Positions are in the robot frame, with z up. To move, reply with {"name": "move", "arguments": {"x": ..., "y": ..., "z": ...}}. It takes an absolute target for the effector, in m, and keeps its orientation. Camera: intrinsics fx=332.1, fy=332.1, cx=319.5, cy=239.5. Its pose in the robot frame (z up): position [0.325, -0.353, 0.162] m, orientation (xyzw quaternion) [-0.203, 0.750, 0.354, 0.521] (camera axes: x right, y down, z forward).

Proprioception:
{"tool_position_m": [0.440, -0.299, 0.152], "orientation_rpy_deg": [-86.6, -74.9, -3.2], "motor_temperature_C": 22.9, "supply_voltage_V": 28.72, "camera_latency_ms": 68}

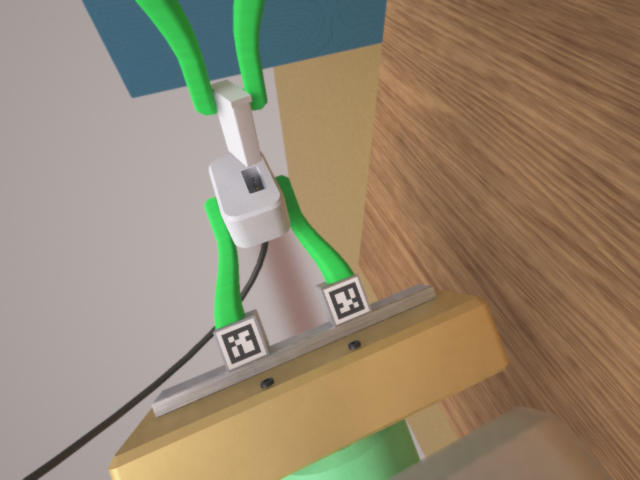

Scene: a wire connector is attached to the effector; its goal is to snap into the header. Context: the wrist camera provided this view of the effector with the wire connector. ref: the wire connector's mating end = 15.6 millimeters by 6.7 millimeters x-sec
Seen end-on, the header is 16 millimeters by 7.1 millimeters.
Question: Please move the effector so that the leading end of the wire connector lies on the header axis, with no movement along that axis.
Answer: {"name": "move", "arguments": {"x": 0.434, "y": -0.299, "z": 0.152}}
